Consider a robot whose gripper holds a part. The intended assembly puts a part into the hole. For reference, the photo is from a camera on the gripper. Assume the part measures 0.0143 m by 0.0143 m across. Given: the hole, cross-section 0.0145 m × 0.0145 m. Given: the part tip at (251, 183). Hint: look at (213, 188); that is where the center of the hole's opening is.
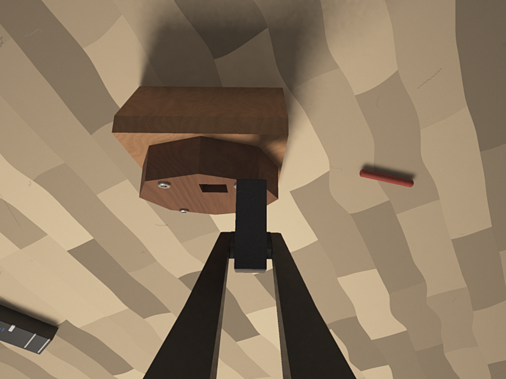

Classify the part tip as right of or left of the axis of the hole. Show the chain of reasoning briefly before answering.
Tip at (251, 183), hole at (213, 188)
Gap along the axis ≈ 3.1 mm
Pushed straight in, it lands at (251, 177)
Its miss has a component of 37.3 px right
Scale that way ≈ 1.93 px/mm
Offset = 37.3 / 1.93 = 19.3 mm
Answer: right
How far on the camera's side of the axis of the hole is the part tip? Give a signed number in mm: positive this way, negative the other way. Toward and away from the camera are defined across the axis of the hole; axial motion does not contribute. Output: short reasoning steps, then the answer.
Tip at (251, 183), hole at (213, 188)
Gap along the axis ≈ 3.1 mm
Pushed straight in, it lands at (251, 177)
Its miss has a component of 12.0 px towards the camera
Scale that way ≈ 0.62 px/mm
Offset = 12.0 / 0.62 = 19.4 mm
Answer: 19.4
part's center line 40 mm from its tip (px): (250, 266)
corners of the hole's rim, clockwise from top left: (198, 184), (226, 184), (228, 192), (202, 192)
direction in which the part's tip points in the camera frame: [0.01, -0.95, 0.31]
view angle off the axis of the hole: 72°
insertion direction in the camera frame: [0.01, -0.95, 0.31]
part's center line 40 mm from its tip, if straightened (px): (250, 266)
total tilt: 0°
